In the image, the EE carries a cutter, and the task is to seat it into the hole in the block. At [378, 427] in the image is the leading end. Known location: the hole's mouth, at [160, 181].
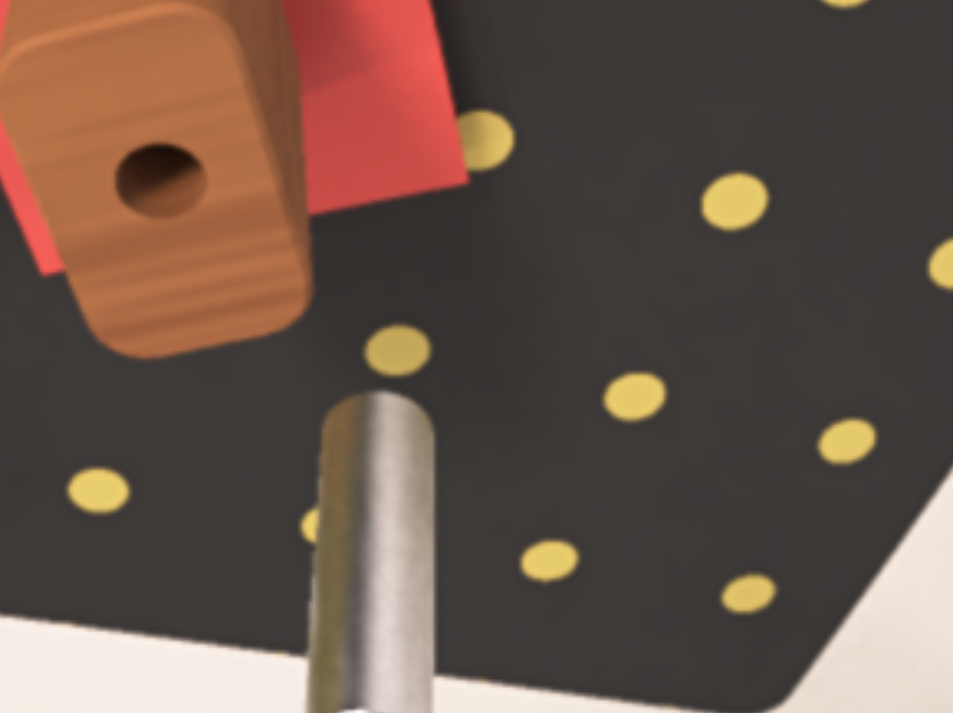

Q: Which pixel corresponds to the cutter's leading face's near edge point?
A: [379, 393]
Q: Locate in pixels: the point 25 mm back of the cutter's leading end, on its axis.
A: [369, 685]
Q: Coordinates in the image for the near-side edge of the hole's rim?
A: [158, 143]
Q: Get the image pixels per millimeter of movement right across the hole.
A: 10.7
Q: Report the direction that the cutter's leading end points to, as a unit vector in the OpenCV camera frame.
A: [0.06, -0.76, 0.64]
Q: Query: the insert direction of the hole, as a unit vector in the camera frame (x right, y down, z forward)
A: [-0.02, -0.78, 0.63]
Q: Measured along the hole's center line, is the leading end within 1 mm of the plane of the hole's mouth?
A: no
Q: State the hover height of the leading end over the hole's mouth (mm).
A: 40 mm
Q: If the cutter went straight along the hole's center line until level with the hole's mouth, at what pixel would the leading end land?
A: [349, 134]
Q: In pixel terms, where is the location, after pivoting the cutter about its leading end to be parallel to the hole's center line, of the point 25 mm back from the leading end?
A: [401, 692]
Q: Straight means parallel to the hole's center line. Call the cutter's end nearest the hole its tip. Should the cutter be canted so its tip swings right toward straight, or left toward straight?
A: Left
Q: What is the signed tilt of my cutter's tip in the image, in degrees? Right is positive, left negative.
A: 5°
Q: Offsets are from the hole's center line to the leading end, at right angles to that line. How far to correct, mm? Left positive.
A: 18 mm
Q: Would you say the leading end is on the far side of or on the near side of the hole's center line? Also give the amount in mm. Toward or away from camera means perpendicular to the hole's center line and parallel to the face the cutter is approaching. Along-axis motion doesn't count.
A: near side, 5 mm
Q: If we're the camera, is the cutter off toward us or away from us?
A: toward us
